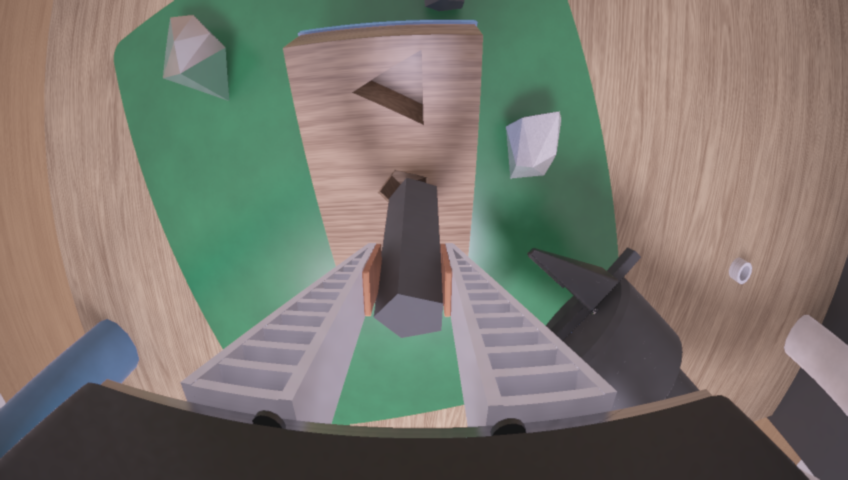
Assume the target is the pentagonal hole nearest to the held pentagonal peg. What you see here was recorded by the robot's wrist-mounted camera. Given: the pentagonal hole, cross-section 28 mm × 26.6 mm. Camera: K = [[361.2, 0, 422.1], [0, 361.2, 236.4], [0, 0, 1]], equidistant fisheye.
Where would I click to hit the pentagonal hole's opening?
(405, 191)
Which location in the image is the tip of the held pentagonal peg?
(415, 199)
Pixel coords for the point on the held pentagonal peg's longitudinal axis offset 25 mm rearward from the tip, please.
(414, 227)
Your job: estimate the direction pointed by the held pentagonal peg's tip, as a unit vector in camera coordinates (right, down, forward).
[0.00, -0.64, 0.77]
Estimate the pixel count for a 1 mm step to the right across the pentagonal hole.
1.8
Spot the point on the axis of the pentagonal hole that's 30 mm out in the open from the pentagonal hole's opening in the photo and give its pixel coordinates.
(403, 227)
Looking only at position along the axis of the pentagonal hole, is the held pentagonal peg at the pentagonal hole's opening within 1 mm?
No
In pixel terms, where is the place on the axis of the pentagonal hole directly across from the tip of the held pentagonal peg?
(405, 201)
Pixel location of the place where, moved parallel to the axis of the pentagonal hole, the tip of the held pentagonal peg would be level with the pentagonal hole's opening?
(415, 190)
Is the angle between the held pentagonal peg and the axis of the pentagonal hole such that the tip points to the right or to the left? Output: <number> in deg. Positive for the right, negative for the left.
0
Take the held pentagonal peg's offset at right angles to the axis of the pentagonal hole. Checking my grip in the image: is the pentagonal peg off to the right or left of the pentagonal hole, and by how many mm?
Right, 5.4 mm
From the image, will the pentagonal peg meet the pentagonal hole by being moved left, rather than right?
Yes
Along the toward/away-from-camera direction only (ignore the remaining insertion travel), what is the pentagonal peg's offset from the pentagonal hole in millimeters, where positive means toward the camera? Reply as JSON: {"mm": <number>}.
{"mm": 1.5}
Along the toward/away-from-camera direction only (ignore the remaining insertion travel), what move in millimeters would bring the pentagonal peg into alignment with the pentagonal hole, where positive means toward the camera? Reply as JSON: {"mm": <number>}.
{"mm": -1.5}
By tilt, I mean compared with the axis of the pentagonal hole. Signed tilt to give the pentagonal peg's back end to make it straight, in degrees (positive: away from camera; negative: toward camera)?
+4°
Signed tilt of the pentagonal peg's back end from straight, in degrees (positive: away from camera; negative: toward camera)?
-4°
